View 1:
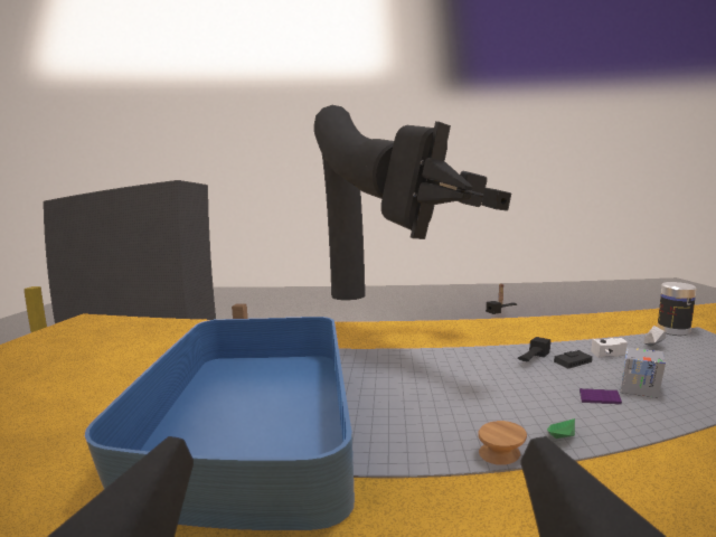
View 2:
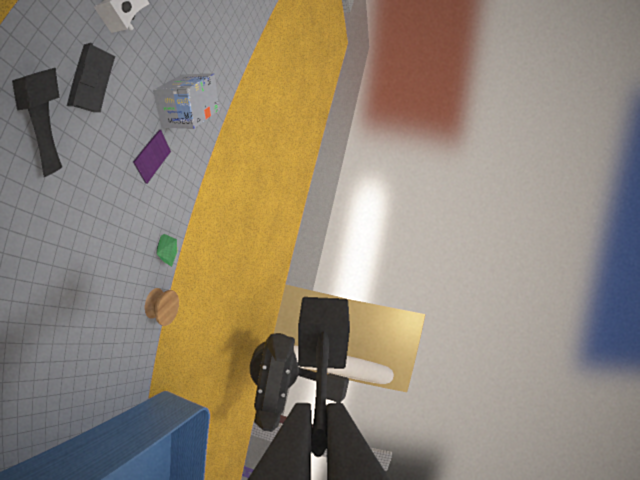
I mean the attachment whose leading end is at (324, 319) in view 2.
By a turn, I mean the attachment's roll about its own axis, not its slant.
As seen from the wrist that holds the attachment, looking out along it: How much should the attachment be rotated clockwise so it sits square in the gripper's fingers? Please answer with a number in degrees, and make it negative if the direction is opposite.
-2

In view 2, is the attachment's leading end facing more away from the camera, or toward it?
Away
